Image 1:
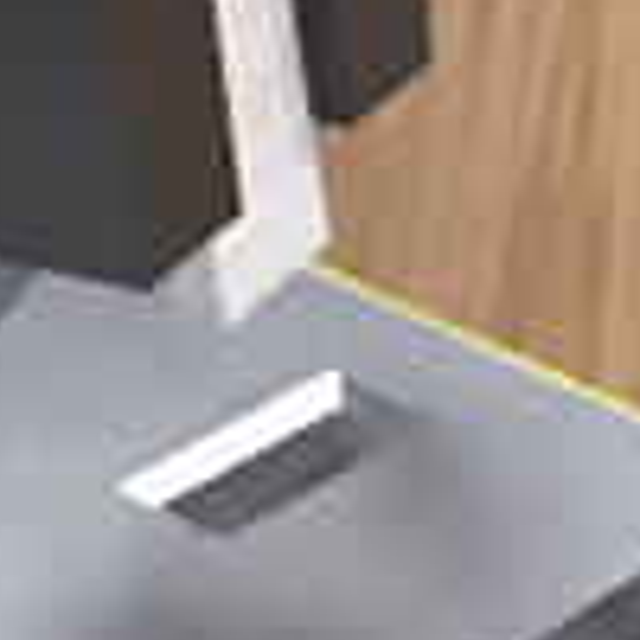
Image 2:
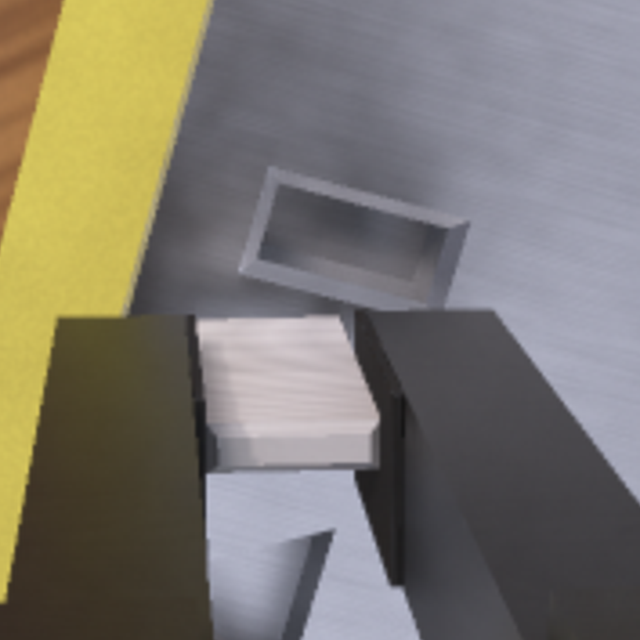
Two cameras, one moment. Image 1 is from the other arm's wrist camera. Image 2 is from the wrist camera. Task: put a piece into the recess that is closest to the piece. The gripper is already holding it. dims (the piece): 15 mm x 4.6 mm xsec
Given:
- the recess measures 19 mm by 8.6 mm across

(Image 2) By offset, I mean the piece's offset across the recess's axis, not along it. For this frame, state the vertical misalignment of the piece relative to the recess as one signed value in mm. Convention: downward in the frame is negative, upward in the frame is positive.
-8 mm

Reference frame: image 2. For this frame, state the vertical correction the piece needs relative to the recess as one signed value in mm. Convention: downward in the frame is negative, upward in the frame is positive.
+8 mm

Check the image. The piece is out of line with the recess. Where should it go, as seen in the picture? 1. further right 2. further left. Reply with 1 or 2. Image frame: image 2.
1

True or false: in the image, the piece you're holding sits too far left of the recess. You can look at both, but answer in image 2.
True

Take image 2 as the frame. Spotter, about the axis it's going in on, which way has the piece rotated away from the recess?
Counterclockwise

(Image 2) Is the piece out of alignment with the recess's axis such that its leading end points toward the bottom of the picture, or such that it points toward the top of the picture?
up

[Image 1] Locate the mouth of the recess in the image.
[280, 453]

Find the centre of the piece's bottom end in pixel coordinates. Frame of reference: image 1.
[257, 290]

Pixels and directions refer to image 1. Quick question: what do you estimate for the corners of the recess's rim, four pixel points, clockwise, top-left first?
[151, 486], [333, 386], [406, 421], [224, 524]

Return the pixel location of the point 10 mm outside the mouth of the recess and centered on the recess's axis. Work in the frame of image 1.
[265, 344]

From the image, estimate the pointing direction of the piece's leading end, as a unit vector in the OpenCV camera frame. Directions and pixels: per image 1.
[0.06, 0.83, 0.56]

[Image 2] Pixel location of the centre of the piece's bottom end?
[264, 336]

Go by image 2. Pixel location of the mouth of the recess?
[354, 247]

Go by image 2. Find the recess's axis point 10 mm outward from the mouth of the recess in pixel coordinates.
[365, 268]

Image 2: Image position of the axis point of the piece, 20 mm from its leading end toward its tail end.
[281, 401]

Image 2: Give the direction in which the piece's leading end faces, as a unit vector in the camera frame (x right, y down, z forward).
[-0.04, -0.24, 0.97]

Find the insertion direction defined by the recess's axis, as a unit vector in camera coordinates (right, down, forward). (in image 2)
[-0.03, -0.21, 0.98]

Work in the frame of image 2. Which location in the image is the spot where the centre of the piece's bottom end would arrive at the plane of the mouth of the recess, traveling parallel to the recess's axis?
[259, 317]

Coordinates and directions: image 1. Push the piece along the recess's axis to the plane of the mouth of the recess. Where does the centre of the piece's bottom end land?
[269, 373]

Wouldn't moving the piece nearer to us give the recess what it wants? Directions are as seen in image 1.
Yes

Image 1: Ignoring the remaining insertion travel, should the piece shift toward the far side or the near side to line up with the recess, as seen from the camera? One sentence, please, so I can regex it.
It should shift toward the near side.
